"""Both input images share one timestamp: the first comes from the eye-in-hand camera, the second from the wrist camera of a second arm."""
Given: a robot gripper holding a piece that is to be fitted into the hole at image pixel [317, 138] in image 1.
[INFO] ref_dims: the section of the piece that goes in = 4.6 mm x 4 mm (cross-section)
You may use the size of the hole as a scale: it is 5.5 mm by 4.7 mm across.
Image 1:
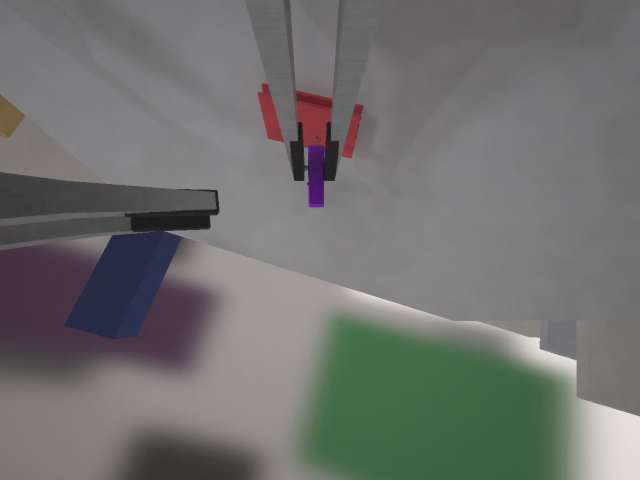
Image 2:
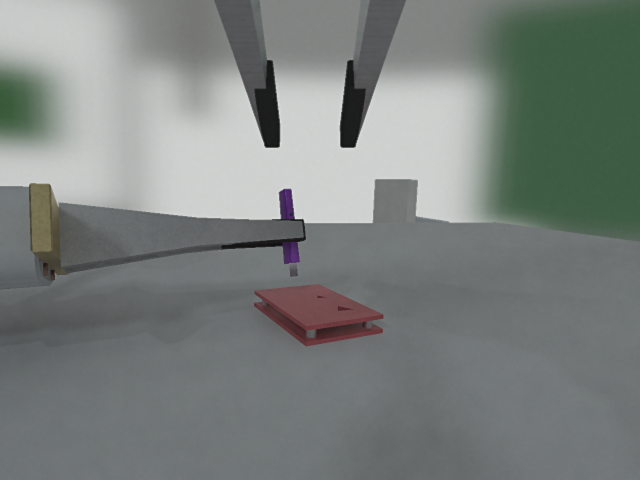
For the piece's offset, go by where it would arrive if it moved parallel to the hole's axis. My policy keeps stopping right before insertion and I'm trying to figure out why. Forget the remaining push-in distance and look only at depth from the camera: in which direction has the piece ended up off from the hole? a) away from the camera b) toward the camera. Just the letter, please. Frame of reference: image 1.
b
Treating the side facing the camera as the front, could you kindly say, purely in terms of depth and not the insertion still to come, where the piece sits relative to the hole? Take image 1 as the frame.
In front of it
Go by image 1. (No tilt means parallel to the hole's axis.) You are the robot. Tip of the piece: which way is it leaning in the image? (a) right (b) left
b
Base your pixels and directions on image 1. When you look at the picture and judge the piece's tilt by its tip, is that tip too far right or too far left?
The tip is too far left.
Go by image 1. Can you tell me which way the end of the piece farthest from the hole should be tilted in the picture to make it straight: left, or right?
Left
